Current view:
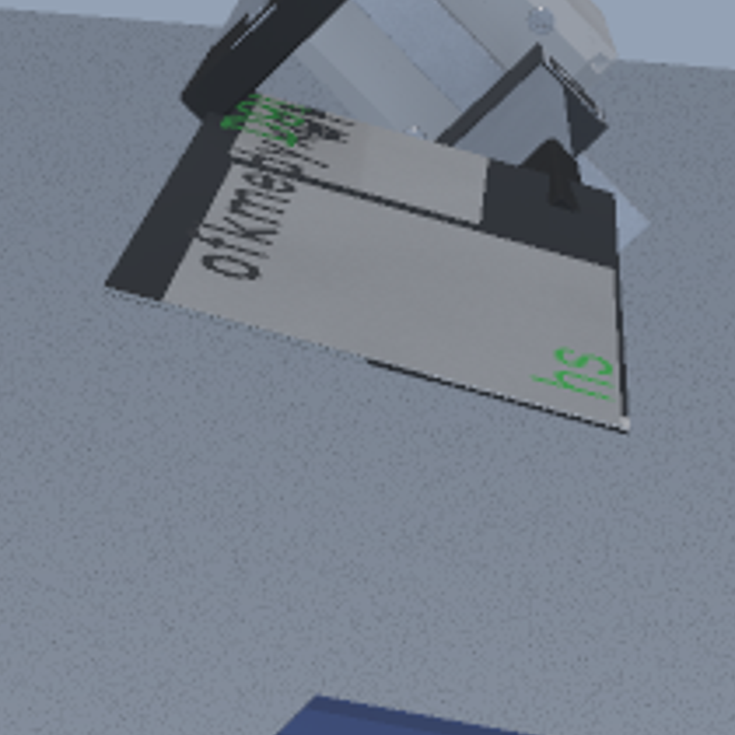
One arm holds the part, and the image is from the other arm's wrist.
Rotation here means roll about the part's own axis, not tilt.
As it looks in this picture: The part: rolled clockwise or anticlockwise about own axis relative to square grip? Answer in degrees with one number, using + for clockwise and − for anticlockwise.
-31

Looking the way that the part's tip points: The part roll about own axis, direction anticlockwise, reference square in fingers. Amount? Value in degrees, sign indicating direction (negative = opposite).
-31

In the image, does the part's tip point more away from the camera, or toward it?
toward

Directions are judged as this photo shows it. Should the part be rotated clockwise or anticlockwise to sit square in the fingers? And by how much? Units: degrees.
clockwise, 31°
